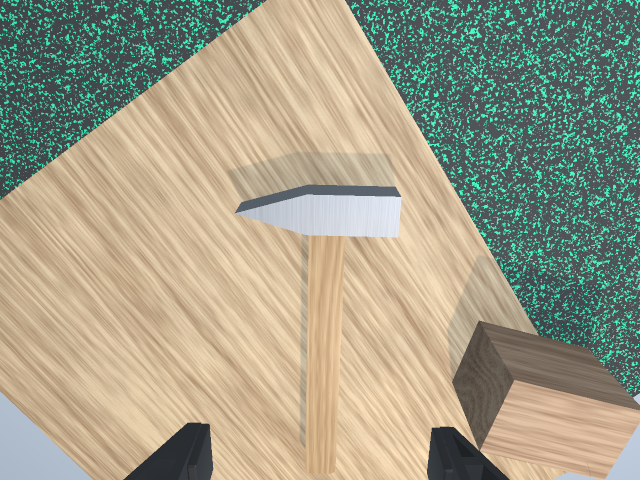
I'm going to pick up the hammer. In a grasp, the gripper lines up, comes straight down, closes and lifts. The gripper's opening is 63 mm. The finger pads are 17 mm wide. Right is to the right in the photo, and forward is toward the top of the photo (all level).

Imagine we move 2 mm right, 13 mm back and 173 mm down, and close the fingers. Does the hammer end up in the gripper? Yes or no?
Yes
